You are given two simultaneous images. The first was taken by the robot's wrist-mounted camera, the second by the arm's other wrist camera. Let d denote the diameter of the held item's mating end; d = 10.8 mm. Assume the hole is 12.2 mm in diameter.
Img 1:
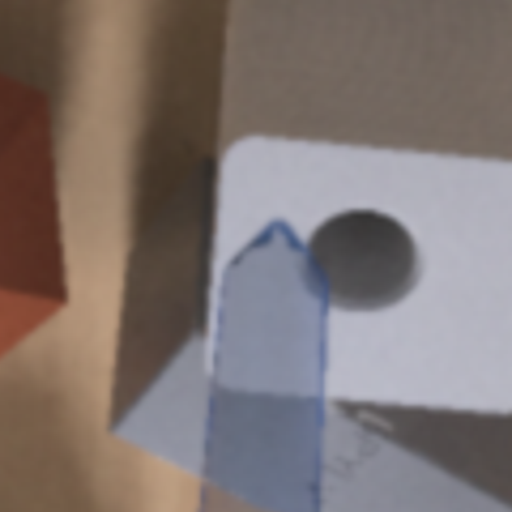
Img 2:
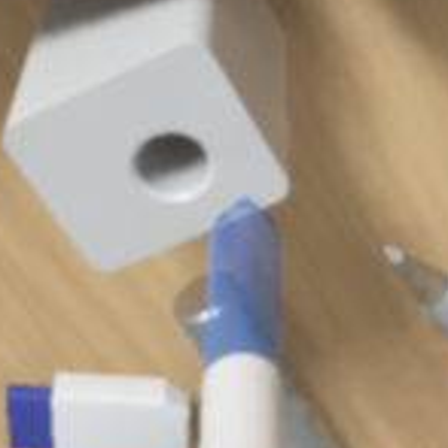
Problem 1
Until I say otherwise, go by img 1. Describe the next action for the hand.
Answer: Swing the held item's tail end 2° to the near side, pivoting on its tip. Move the held item 0.87 cm right and 0.90 cm to the far side. Then slide it straight in.
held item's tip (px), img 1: (278, 229)
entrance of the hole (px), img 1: (361, 260)
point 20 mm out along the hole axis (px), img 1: (365, 376)
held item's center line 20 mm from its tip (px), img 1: (270, 355)
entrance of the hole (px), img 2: (172, 167)
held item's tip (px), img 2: (245, 203)
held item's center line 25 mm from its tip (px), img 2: (244, 293)
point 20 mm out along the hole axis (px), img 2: (164, 238)
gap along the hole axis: 0.70 cm
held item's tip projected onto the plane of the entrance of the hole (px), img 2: (246, 180)
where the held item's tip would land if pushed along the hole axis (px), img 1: (279, 190)

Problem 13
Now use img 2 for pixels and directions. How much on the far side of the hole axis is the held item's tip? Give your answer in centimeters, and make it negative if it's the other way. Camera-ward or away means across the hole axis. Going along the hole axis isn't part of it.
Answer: 0.17

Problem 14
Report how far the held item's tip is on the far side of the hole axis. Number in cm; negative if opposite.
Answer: 0.17

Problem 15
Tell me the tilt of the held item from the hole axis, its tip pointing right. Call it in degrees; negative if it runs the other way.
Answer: 0
